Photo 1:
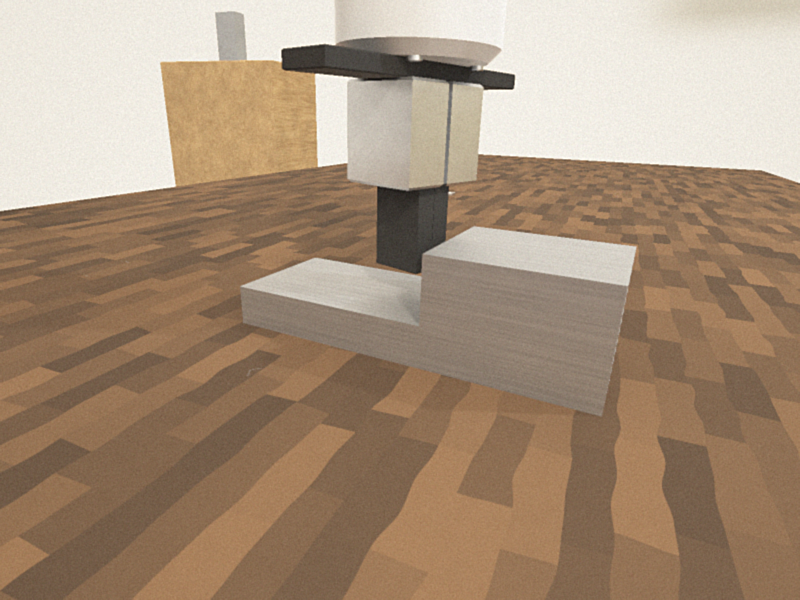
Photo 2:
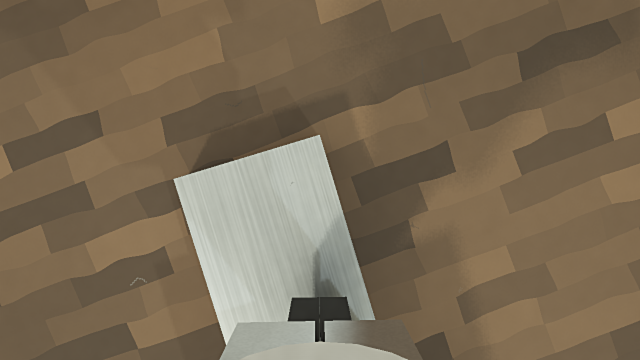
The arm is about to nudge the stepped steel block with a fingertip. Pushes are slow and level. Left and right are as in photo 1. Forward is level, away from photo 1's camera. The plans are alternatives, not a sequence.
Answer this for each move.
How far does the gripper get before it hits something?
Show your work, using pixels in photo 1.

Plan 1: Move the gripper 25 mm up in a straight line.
Path of the gripper's tip: (410, 264) to (412, 201)
Height above the table: 26 mm to 52 mm
Nothing is in the way.
Answer: All the way

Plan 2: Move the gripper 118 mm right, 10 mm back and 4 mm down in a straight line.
Path of the gripper's tip: (410, 264) to (713, 291)
Height above the table: 26 mm to 22 mm
After 9 mm, a finger hits the stepped steel block at (467, 230).
Answer: About 9 mm

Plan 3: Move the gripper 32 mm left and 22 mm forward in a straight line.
Path of the gripper's tip: (410, 264) to (337, 248)
Height above the table: 26 mm to 26 mm
Nothing is in the way.
Answer: All the way
